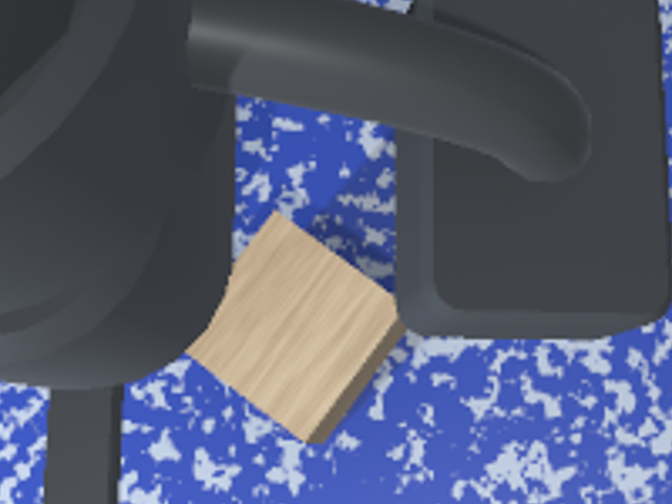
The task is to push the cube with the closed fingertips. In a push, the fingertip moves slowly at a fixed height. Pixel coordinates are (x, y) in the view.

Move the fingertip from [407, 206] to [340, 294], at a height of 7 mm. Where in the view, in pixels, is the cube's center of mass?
[300, 332]

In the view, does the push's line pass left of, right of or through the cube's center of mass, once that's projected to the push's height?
Through it

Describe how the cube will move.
It slides along with almost no turn.
